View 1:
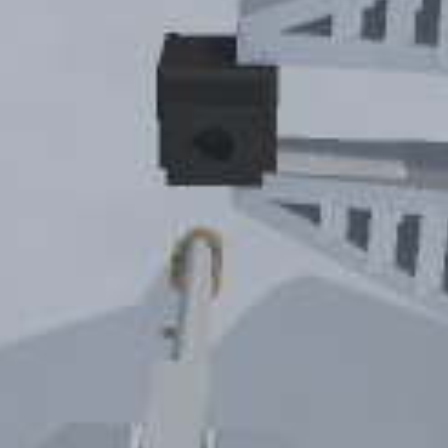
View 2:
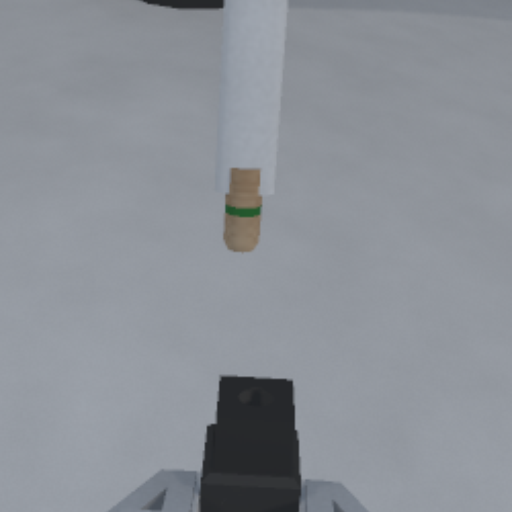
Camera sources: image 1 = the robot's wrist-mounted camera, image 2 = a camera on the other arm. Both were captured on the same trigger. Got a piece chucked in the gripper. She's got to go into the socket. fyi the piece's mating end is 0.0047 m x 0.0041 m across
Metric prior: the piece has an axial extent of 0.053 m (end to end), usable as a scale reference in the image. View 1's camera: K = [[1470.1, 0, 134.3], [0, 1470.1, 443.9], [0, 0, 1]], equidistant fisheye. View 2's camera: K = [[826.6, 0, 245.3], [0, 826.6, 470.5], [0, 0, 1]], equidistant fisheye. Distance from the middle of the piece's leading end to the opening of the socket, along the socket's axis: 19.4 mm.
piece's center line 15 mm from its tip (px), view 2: (248, 119)

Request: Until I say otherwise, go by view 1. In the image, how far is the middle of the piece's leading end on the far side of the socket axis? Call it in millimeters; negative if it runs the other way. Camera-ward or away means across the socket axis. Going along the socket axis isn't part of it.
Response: 3.0

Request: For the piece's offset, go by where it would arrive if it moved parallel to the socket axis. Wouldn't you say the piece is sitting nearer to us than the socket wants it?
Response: No
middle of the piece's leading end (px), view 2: (240, 247)
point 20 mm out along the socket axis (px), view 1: (205, 216)
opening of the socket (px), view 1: (214, 146)
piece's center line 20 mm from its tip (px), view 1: (191, 335)
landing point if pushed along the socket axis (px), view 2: (232, 395)
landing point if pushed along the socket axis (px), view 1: (212, 171)
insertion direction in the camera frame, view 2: [-0.06, 0.82, 0.56]
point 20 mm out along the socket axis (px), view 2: (267, 245)

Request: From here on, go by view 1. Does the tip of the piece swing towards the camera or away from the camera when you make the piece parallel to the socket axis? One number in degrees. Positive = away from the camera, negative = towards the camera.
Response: 0
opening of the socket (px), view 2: (256, 397)
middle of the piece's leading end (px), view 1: (203, 242)
